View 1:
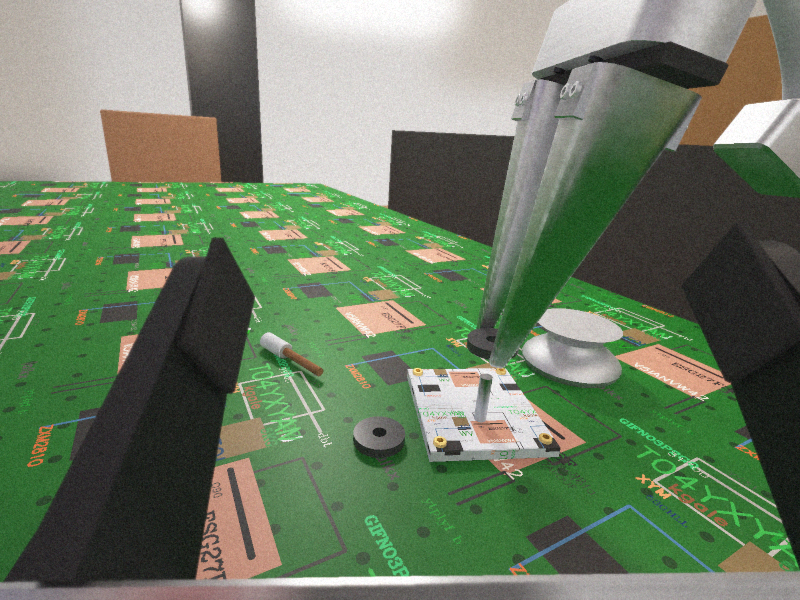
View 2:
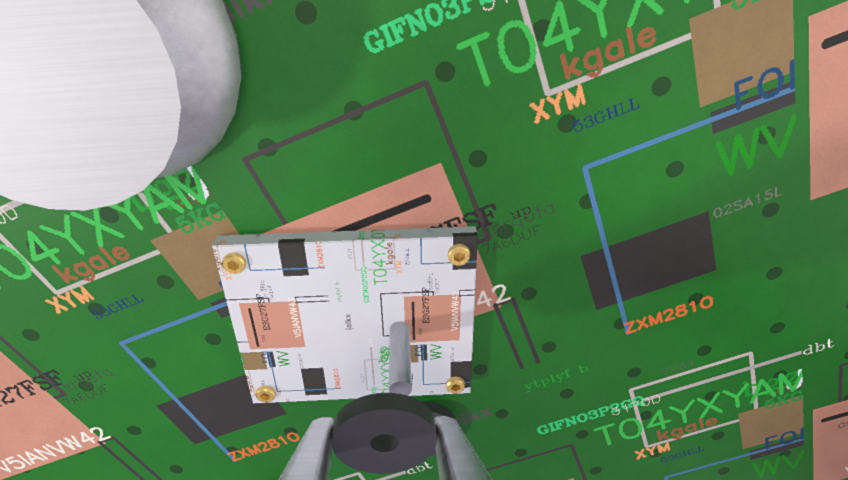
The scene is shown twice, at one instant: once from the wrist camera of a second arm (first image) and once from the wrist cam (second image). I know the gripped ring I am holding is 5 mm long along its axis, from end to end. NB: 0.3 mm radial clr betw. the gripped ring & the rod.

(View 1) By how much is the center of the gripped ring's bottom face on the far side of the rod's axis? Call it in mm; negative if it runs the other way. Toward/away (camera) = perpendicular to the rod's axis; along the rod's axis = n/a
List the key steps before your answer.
View 1: leading end at (492, 348), rod at (486, 376)
View 2: leading end at (384, 425), rod at (400, 389)
Let g be the gap along the axis, d the offset away from view 1's camera, and s the offset to the right in view 1
s ≈ 0.7 mm
In view 1 it looks 14.4 mm out along the axis: 0.87 g + 0.49 d = 14.4
In view 2 it looks -4.1 mm across the axis (right is positive): -0.93 d + 0.36 s = -4.1
Solving: g = 13.9 mm, d = 4.7 mm
Answer: 4.7

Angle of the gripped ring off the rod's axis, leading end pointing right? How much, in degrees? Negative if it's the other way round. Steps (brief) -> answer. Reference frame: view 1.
Leading end at (492, 348)
10 mm back along its center line: (494, 330)
If it were straight, that would be at (495, 330)
The difference has a component of 0.8 px left
At about 2.07 px/mm, that's 0.8 / 2.07 = 0.4 mm
Its back end leans asin(0.4 / 10) = 2° that way, so its leading end points right
Answer: 2

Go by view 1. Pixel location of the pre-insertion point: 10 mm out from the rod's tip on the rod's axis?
(489, 358)

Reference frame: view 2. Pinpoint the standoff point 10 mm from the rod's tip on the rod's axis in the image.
(400, 418)

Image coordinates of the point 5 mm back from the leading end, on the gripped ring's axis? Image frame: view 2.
(384, 442)

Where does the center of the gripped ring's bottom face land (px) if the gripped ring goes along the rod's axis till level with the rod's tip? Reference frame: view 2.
(385, 384)

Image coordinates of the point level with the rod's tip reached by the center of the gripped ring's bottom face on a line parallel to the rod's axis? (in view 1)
(488, 372)
